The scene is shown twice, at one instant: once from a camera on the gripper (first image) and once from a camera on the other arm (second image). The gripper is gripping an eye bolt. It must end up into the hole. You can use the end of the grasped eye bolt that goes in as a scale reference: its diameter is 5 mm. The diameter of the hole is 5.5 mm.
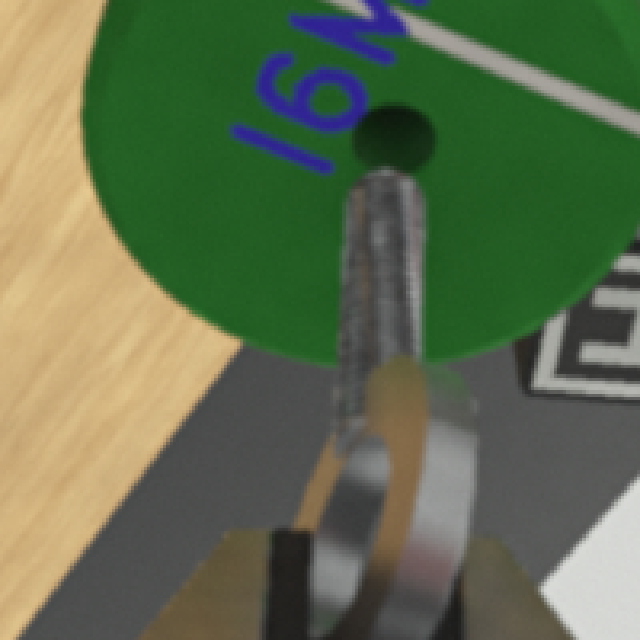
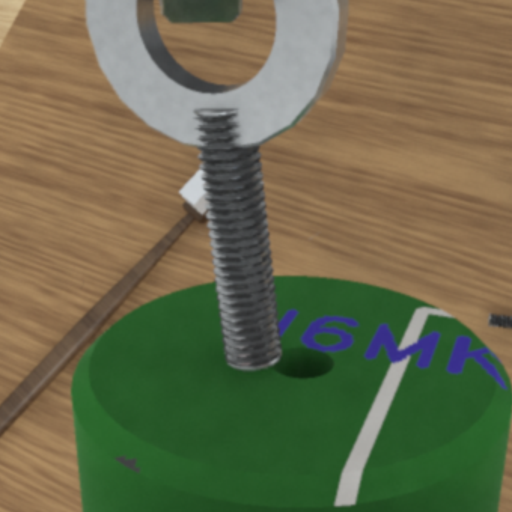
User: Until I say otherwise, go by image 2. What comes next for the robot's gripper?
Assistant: Tilt the eye bolt's back end 6° to the right, pivoting on its tip. Shift the eye bolt 0.41 cm to the right. Then push it straight in.
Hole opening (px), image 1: [394, 140]
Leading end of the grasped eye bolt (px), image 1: [386, 197]
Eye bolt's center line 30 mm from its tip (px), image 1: [369, 567]
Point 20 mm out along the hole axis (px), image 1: [392, 332]
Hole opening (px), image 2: [302, 362]
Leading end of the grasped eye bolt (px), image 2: [254, 358]
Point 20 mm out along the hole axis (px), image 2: [308, 134]
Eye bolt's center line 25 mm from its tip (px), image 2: [218, 62]
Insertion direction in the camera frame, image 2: [-0.02, 0.90, 0.43]
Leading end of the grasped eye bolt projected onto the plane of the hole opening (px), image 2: [254, 362]
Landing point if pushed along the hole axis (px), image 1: [386, 194]
